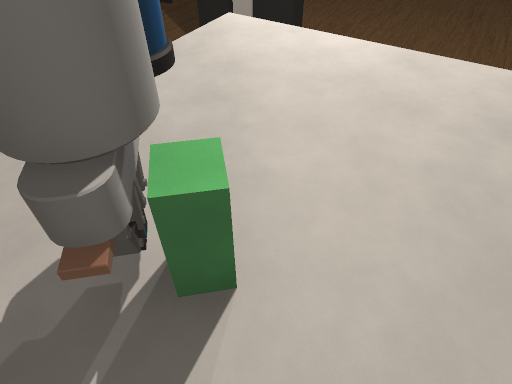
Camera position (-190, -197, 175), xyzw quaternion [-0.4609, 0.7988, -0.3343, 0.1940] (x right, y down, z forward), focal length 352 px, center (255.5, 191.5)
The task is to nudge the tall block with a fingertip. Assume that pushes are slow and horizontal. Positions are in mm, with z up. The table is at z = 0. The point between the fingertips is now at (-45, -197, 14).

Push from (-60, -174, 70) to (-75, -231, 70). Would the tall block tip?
Yes
